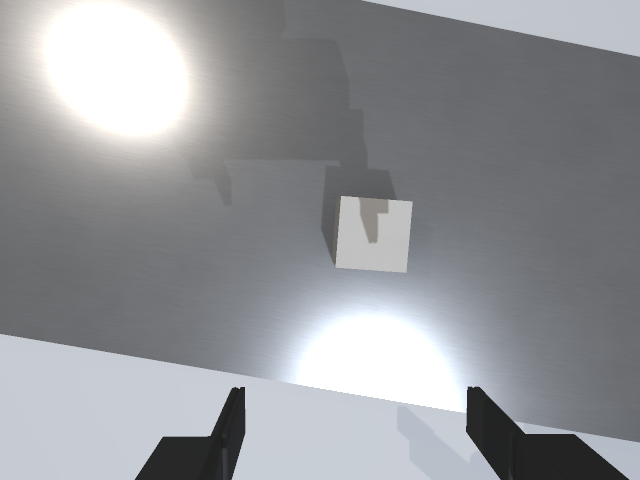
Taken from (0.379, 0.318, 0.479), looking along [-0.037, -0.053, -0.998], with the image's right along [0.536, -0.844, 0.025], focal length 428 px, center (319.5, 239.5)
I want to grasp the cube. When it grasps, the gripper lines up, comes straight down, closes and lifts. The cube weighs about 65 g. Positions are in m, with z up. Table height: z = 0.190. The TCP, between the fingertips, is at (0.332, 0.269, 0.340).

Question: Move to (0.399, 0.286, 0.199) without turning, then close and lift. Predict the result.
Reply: It's held firmly, and lifts cleanly.

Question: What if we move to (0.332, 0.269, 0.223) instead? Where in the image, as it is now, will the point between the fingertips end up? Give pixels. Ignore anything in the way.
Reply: (335, 321)

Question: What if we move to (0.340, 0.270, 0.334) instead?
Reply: (364, 381)

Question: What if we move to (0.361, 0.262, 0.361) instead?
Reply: (442, 371)
